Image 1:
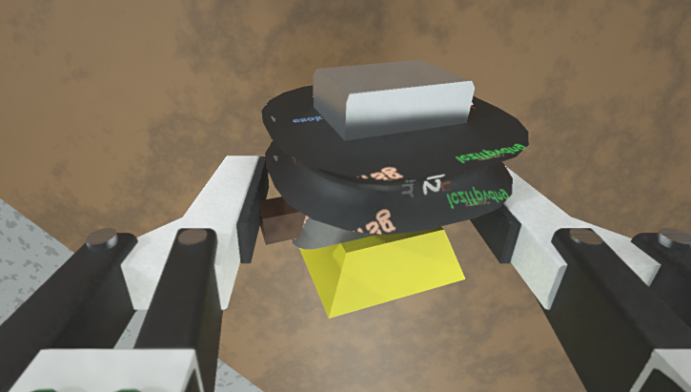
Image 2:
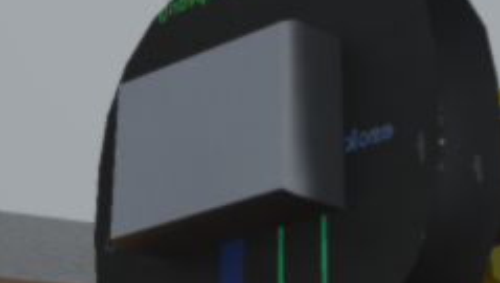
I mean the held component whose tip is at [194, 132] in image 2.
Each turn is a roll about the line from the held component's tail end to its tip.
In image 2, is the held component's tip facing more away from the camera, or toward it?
toward
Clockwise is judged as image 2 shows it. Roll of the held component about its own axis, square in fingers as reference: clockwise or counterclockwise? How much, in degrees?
counterclockwise, 18.2 degrees
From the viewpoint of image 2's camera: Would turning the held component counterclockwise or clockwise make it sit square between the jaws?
clockwise
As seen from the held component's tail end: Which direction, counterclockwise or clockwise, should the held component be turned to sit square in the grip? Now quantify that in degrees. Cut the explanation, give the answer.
counterclockwise, 18.2 degrees
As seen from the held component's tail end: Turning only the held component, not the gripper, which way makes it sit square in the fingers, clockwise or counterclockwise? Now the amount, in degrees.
counterclockwise, 18.2 degrees
